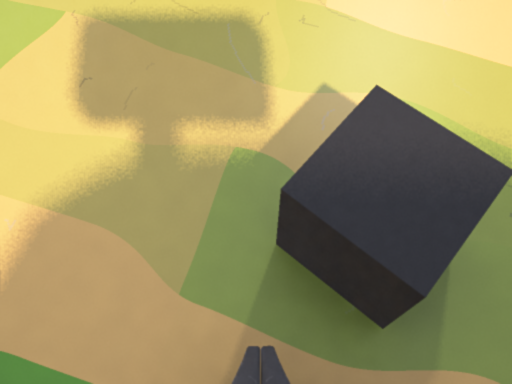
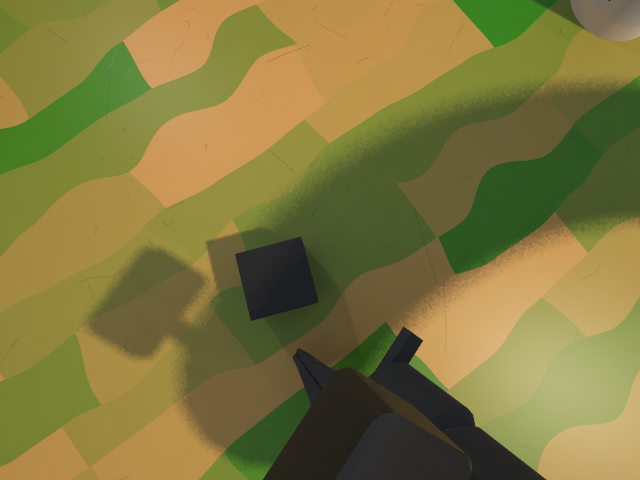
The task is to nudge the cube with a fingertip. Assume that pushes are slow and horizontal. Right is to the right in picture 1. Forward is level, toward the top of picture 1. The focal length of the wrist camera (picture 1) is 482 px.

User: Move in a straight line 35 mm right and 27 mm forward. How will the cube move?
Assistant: It slides, and turns counterclockwise by about 20° (seen from above).

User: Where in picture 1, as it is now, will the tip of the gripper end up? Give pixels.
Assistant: (383, 261)
